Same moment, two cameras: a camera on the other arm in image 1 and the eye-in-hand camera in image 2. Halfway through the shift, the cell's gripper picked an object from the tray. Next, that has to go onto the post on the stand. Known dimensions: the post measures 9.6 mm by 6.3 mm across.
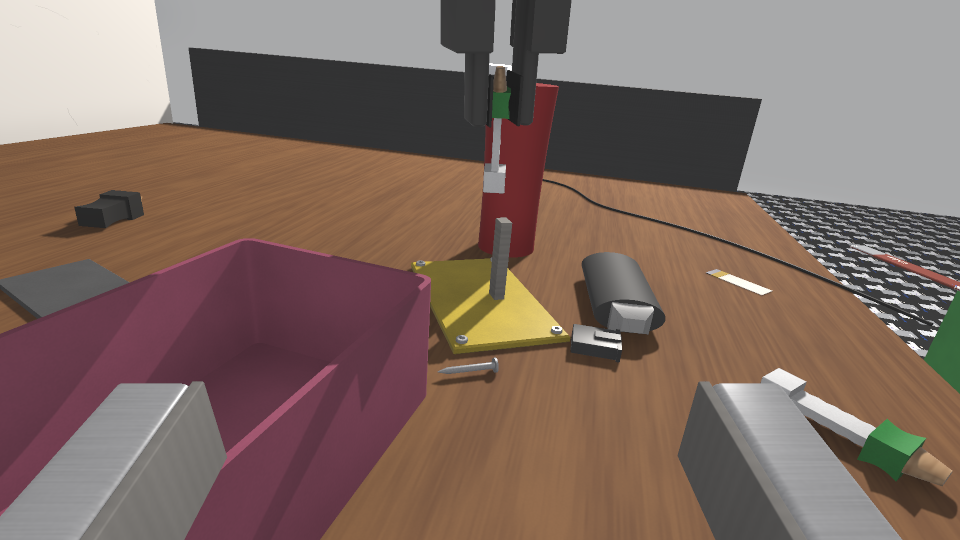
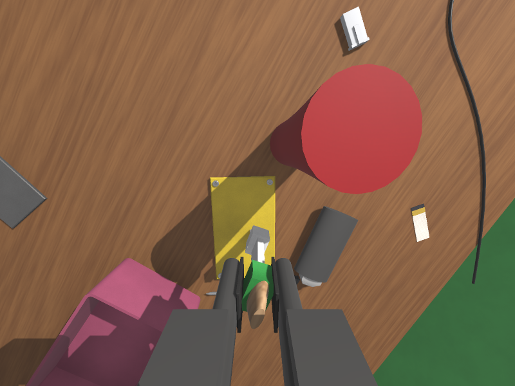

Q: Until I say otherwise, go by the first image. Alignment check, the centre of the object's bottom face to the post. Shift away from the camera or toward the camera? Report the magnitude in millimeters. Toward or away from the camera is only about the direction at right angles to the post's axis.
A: 21.6 mm toward
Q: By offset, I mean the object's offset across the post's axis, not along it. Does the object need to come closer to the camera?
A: Yes.
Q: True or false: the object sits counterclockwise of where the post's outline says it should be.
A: False.
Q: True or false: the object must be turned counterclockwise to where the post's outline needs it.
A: True
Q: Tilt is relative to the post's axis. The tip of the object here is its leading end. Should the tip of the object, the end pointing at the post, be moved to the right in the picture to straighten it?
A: No
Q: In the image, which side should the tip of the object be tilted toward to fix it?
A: Left
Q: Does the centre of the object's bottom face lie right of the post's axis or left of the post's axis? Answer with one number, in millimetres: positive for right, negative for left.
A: -7.3
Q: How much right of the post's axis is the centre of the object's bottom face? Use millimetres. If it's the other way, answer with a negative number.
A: -7.3
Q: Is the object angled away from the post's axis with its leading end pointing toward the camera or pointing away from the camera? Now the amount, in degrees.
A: 7° away
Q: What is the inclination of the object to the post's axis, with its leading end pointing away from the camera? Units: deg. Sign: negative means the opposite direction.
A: +7
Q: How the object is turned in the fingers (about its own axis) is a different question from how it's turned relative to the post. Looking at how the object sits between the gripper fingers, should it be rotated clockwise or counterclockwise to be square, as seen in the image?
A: Counterclockwise
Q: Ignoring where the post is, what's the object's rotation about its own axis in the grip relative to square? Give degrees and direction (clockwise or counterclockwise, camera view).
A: 20° clockwise
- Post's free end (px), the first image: [504, 220]
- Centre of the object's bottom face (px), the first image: [494, 188]
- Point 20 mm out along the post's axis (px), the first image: [507, 185]
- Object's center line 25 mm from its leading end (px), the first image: [496, 146]
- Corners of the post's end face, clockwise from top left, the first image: [495, 217], [506, 217], [512, 222], [501, 223]
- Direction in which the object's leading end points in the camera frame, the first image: [-0.04, 0.87, 0.49]
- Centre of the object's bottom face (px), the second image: [257, 236]
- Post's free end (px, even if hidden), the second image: [255, 257]
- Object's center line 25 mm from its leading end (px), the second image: [257, 257]
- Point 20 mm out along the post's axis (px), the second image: [257, 271]
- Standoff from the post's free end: 12.2 mm
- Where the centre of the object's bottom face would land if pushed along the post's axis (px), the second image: [256, 230]
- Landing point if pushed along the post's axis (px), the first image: [492, 208]
